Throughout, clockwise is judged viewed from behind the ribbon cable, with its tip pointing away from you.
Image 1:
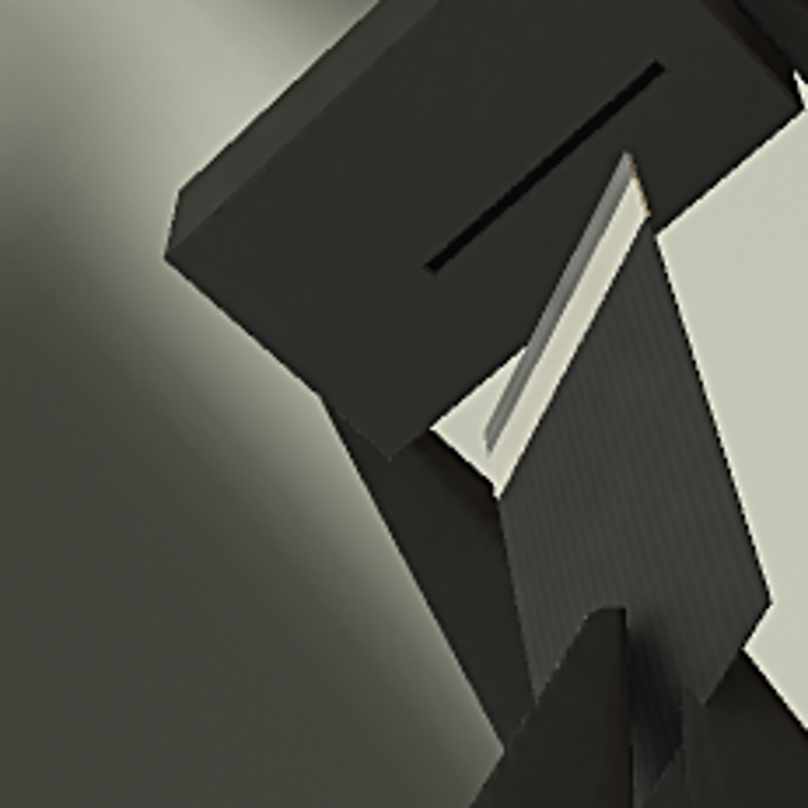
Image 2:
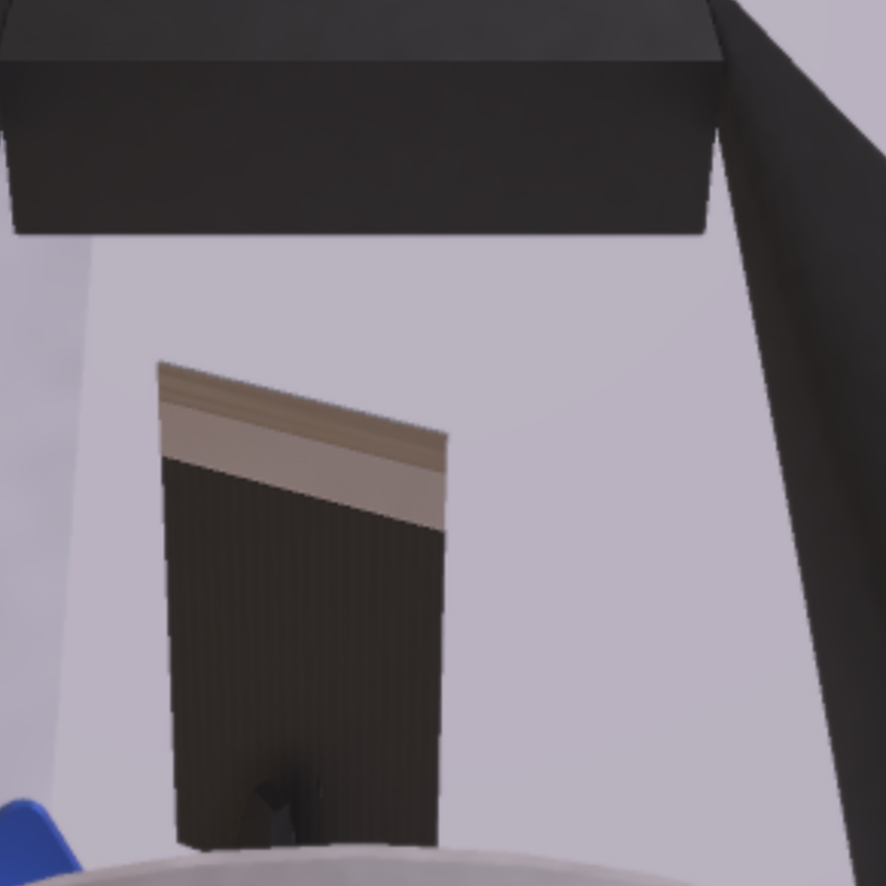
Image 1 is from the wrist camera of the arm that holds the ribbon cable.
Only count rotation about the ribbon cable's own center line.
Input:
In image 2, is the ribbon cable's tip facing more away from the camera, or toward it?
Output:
Toward
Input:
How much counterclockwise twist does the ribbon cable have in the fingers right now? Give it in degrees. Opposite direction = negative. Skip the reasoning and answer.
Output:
-29
